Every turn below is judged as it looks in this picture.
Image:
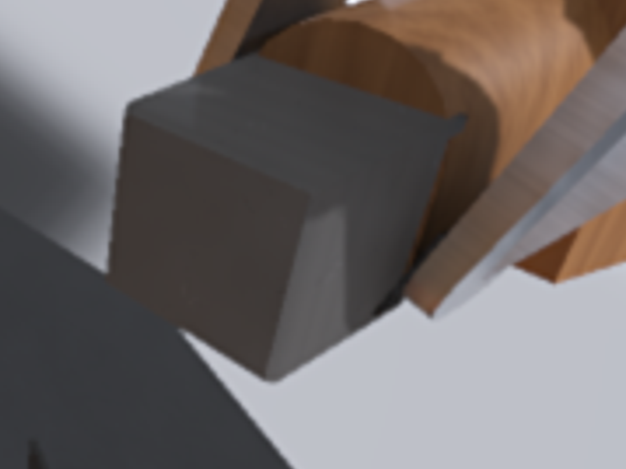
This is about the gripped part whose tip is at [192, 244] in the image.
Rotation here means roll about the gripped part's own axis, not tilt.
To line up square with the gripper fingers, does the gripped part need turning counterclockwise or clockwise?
clockwise
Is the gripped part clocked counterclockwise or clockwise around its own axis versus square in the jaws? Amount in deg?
16.7° counterclockwise
